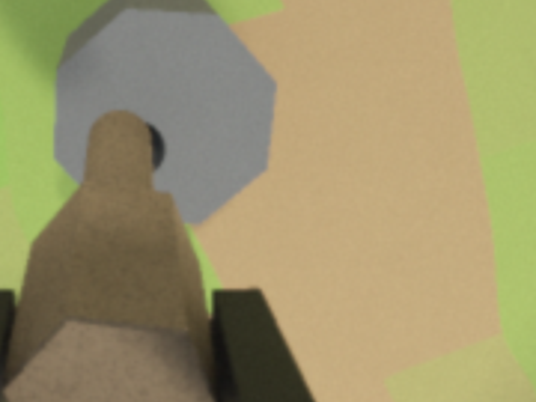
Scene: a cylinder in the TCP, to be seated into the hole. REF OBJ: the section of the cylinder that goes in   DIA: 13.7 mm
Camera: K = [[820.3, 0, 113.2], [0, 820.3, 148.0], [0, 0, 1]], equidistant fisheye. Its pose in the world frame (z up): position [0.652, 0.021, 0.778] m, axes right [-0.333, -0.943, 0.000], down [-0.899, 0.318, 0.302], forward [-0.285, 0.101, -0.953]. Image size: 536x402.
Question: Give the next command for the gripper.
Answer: Tilt the cylinder's tail end 4 deg towards the camera, pivoting on its tip. Move the cylinder 3.4 mm right and 6.1 mm away from the camera. Then push it straight in.
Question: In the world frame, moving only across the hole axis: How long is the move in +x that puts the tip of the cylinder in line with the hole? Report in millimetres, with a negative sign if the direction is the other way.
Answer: -6.8
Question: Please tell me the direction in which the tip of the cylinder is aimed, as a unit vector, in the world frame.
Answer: [0.06, -0.04, -1.00]
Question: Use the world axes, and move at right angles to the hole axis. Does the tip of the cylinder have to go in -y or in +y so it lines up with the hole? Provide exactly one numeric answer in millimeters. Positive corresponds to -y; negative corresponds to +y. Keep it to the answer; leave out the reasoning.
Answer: 1.6
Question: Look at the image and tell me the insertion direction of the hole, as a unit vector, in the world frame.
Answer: [0.00, 0.00, -1.00]
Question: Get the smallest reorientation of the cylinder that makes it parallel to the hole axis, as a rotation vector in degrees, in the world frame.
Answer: [2, 3, 0]
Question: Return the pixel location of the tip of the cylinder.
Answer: (119, 139)
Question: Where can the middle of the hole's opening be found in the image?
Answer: (134, 150)
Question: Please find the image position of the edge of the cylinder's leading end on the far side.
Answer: (121, 167)
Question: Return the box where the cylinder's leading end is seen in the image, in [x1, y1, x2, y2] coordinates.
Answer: [88, 109, 150, 167]
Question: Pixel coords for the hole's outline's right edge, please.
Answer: (165, 148)
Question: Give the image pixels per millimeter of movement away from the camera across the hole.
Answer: 4.0
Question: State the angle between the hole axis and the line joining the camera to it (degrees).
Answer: 18 deg
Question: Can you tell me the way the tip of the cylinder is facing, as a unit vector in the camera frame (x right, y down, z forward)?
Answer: [0.02, -0.37, 0.93]
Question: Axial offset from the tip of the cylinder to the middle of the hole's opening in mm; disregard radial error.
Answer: 10.7 mm
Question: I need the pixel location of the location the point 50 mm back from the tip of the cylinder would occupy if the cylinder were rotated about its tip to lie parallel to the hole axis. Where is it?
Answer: (121, 228)
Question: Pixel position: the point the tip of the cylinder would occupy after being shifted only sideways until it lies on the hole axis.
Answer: (136, 164)
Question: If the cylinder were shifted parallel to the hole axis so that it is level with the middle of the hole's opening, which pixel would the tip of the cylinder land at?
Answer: (119, 125)
